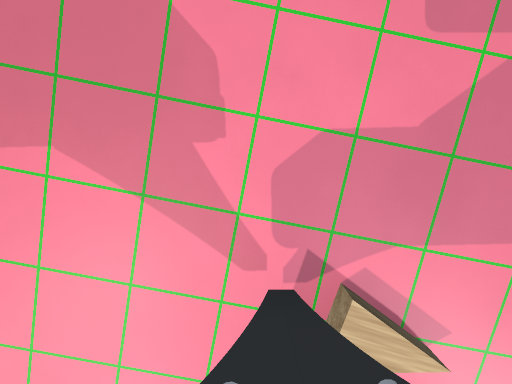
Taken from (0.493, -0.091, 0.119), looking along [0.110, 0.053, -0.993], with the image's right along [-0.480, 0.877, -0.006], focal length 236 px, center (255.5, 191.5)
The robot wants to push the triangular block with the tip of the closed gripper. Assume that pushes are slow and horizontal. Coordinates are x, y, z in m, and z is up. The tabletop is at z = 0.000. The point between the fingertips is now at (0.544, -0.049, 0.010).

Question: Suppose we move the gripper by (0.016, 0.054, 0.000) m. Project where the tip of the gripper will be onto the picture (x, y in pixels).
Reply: (358, 369)

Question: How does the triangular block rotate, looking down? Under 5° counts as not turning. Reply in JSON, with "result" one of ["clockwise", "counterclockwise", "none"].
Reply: {"result": "counterclockwise"}

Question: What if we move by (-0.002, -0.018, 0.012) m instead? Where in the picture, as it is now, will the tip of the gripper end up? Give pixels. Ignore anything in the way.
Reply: (250, 289)

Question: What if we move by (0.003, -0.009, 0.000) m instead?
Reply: (262, 294)
